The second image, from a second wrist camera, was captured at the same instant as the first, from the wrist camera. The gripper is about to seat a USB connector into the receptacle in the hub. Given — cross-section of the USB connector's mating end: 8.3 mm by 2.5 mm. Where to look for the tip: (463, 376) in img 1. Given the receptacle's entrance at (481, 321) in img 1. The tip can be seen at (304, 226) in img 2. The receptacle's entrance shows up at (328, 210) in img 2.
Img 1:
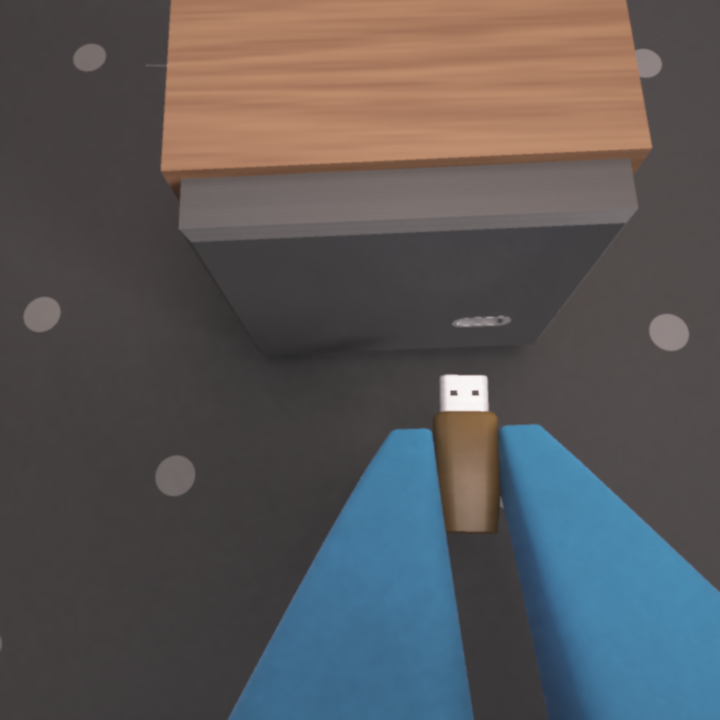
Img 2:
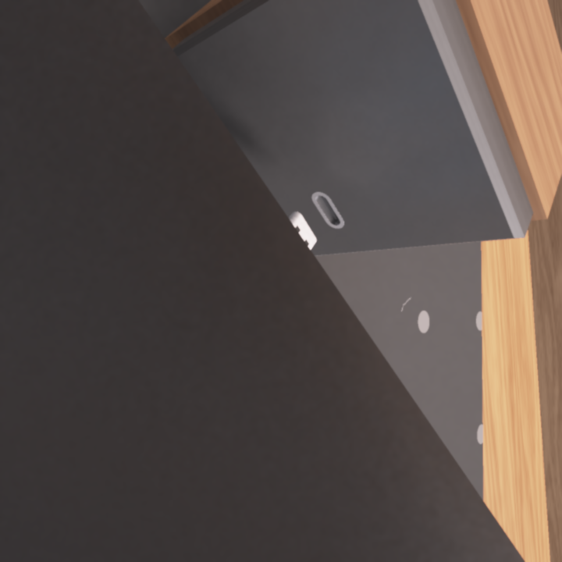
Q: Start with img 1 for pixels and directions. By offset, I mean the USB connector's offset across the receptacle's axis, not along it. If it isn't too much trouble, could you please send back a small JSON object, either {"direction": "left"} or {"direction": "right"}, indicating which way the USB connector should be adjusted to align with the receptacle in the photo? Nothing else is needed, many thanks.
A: {"direction": "right"}
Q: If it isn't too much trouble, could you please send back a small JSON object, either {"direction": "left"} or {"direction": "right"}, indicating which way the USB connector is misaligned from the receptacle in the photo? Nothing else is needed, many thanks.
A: {"direction": "left"}
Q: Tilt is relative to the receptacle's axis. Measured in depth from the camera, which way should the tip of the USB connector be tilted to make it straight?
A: Toward the camera
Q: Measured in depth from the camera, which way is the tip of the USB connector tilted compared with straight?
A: Away from the camera
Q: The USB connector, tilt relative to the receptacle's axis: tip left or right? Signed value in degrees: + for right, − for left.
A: 2
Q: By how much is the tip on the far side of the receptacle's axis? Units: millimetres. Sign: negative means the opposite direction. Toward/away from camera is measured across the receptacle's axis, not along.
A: -3.0
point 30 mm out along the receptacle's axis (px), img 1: (495, 489)
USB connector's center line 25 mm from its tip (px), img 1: (467, 524)
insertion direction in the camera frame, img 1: [-0.03, -0.96, 0.27]
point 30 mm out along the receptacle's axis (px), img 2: (262, 311)
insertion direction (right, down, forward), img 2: [0.47, -0.72, 0.50]
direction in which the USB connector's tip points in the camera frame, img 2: [0.47, -0.69, 0.55]
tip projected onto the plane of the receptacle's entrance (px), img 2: (326, 193)
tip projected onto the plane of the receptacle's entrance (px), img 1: (458, 318)
